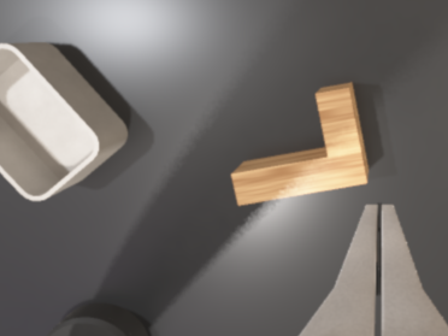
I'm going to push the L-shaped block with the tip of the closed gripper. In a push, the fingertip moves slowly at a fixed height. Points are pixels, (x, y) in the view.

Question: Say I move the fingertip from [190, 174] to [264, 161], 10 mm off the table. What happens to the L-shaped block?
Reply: It slides along with almost no turn.
